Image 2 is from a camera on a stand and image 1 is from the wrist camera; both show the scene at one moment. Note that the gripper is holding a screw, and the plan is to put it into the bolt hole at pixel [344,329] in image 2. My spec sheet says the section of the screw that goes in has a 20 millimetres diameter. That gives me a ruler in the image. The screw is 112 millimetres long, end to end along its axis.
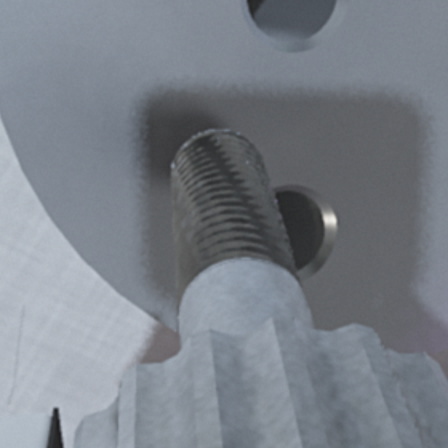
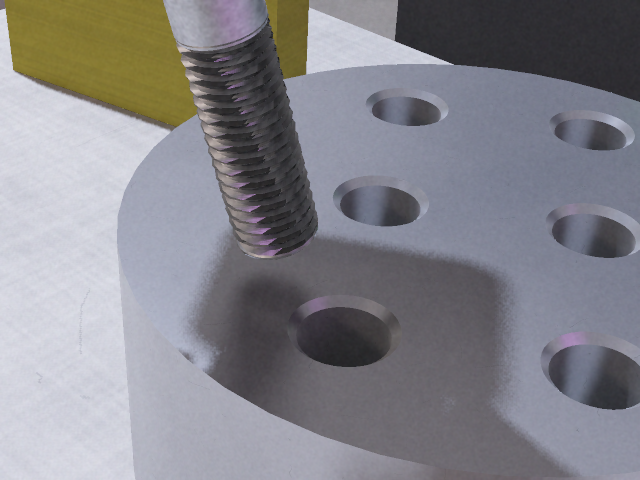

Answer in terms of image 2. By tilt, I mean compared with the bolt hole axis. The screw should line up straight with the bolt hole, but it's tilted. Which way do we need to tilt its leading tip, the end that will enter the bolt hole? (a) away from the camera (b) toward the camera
b
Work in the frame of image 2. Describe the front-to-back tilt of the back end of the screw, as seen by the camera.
Leaning toward the camera
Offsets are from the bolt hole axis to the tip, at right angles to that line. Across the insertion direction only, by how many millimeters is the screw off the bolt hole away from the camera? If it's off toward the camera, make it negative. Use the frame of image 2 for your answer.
+22 mm
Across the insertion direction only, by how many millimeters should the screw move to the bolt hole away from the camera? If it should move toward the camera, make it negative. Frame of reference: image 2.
-22 mm
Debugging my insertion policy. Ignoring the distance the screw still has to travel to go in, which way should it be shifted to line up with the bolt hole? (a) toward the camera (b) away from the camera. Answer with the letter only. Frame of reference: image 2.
a
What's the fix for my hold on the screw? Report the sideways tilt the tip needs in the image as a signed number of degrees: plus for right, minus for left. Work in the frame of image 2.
-13°
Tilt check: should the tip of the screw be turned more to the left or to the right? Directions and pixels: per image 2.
left
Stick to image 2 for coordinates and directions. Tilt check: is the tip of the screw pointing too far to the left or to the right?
right
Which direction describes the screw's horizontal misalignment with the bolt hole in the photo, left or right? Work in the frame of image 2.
Left
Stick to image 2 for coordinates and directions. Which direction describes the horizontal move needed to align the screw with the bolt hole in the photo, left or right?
Right
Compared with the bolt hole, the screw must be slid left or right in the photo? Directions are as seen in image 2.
Right
